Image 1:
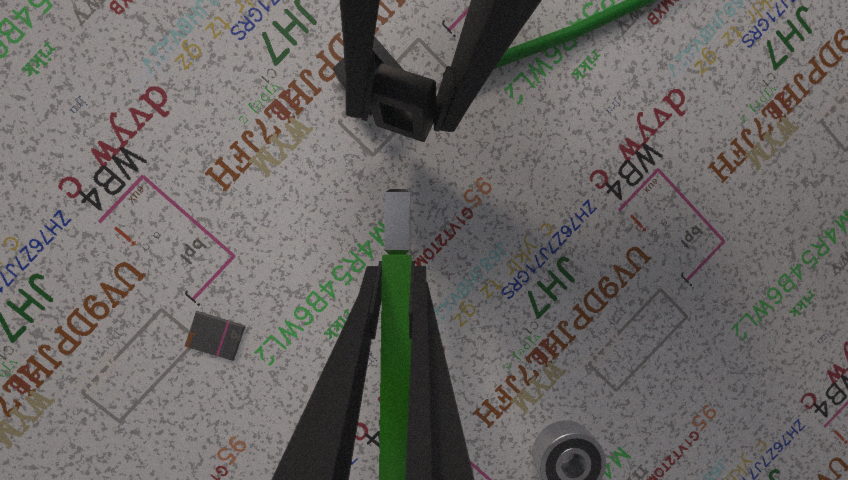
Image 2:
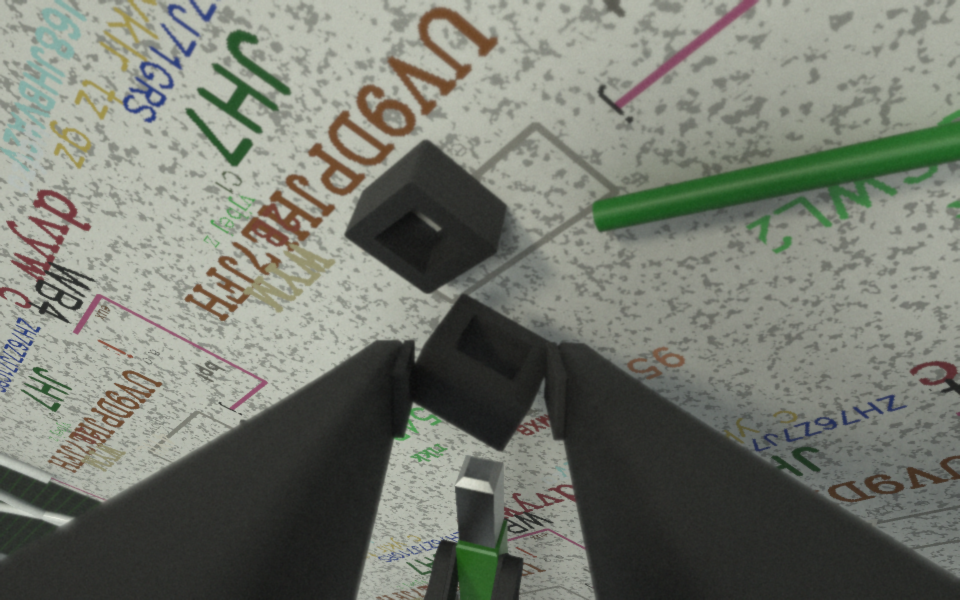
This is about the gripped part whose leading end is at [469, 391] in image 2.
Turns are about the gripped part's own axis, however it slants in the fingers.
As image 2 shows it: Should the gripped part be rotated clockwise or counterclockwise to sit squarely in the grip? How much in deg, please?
Counterclockwise, 19°
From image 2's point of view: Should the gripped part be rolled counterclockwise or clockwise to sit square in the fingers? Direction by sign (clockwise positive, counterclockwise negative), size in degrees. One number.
-19
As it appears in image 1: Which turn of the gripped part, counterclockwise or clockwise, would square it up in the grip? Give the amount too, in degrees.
Clockwise, 19°
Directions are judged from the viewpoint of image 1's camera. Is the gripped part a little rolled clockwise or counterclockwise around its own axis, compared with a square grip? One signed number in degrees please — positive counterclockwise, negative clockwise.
+19
